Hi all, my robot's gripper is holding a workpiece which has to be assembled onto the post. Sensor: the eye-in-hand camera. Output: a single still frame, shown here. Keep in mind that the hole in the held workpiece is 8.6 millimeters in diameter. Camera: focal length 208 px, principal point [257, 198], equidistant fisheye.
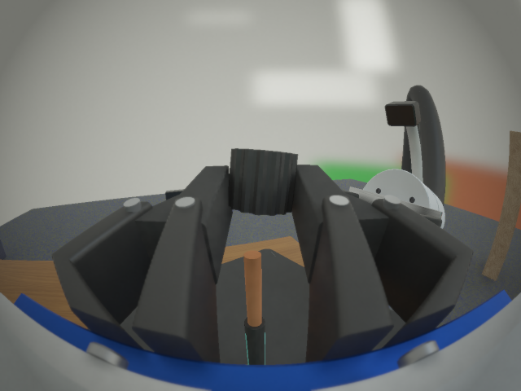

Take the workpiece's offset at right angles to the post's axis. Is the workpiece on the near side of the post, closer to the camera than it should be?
Yes
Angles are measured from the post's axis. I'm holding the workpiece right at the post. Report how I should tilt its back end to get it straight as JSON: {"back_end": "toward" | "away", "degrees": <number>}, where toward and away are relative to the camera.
{"back_end": "toward", "degrees": 3}
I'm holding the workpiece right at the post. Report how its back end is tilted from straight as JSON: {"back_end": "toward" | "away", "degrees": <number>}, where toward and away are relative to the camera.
{"back_end": "away", "degrees": 3}
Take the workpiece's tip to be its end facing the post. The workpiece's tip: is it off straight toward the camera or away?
Toward, by 3°.
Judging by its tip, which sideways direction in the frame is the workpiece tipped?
Left
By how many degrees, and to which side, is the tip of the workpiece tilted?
6° to the left
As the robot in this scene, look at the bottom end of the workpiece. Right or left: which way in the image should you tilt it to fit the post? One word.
right
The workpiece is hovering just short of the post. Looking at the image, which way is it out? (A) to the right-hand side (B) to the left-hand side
A
